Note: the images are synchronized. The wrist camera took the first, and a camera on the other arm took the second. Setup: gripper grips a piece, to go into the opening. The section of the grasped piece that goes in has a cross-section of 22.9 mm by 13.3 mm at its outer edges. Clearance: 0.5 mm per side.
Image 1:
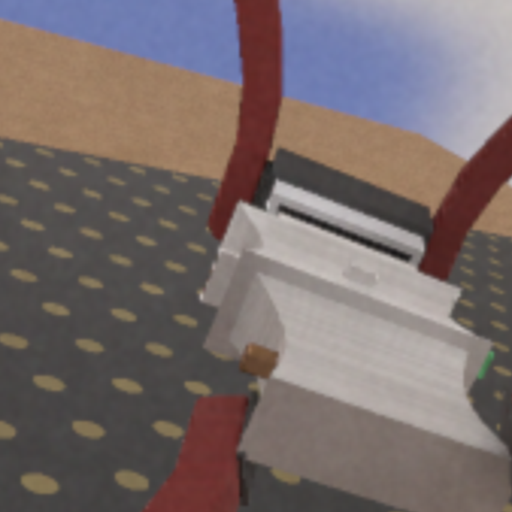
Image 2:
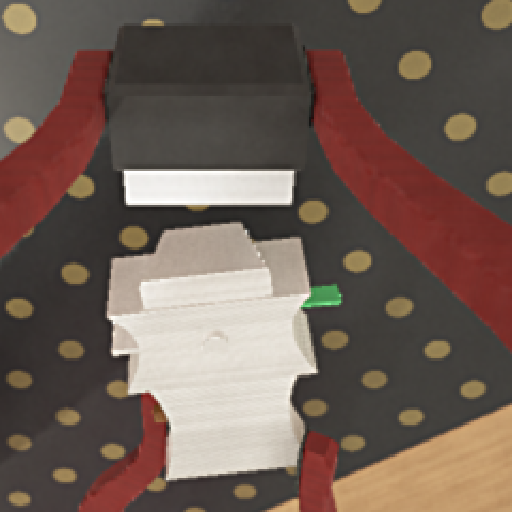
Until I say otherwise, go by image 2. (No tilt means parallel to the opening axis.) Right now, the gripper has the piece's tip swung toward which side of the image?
Left

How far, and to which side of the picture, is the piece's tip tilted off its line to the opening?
7° to the left

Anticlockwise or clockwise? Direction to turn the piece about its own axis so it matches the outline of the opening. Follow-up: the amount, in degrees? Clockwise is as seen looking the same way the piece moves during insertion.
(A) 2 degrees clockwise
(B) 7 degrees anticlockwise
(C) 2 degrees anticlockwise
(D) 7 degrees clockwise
C

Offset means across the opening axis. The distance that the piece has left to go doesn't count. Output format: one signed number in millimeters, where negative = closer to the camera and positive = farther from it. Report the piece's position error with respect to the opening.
-4

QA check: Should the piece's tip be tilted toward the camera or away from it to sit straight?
The tip should be tilted 3° toward the camera.

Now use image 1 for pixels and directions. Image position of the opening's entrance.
(331, 267)

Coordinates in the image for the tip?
(330, 276)

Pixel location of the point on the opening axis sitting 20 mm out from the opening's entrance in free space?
(327, 312)

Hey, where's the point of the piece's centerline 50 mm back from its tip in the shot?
(373, 421)

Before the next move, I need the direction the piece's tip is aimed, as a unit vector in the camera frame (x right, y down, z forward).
[-0.14, -0.46, 0.87]

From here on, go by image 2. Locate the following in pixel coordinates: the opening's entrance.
(209, 169)

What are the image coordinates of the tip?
(202, 249)

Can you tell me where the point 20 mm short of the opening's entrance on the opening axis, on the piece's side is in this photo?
(209, 251)

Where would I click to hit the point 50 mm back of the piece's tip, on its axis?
(232, 423)

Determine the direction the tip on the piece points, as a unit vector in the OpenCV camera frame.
[-0.12, -0.85, -0.51]

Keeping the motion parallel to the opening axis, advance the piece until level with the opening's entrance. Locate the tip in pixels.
(202, 185)

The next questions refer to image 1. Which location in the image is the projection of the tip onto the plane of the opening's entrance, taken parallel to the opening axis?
(333, 244)

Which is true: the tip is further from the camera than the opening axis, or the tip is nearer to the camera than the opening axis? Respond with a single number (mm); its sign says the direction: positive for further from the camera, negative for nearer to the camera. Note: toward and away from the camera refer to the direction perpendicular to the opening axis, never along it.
-4

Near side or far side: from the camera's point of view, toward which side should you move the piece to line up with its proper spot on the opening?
Far side

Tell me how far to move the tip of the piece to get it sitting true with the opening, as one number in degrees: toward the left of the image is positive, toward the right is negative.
-8°

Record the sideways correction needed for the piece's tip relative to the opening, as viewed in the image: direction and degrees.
Right, 8°
